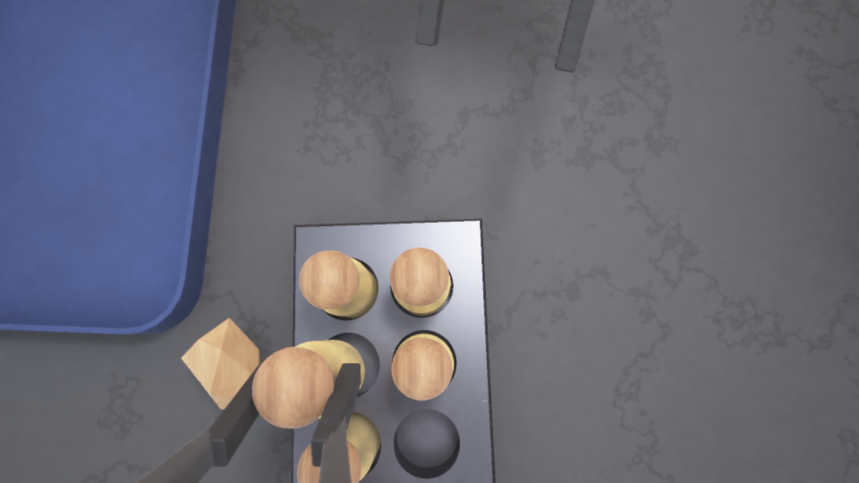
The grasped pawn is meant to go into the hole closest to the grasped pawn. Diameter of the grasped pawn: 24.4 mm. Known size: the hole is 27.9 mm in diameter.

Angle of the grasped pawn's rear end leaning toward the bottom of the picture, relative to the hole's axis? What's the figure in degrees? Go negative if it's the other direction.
0
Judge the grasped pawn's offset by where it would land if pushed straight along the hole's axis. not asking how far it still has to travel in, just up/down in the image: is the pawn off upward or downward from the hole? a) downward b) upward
a
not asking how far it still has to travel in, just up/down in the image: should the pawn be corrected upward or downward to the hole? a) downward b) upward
b
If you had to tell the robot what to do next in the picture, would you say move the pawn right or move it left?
I'd say move it right.
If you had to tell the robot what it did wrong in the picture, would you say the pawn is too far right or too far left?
I'd say it's too far left.
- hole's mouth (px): (347, 365)
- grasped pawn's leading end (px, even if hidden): (333, 372)
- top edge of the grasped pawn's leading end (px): (334, 341)
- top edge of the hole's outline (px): (348, 332)
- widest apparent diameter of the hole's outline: 67 px
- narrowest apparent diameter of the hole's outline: 64 px
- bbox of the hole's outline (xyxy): [315, 332, 379, 398]
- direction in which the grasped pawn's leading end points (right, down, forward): [0.00, 0.17, 0.99]
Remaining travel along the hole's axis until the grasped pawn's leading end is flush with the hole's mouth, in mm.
Can't tell exactly when looking along the axis: roughly 2 to 26 mm. A side view would help.
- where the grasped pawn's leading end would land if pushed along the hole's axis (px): (343, 368)
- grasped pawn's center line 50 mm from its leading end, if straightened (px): (298, 385)
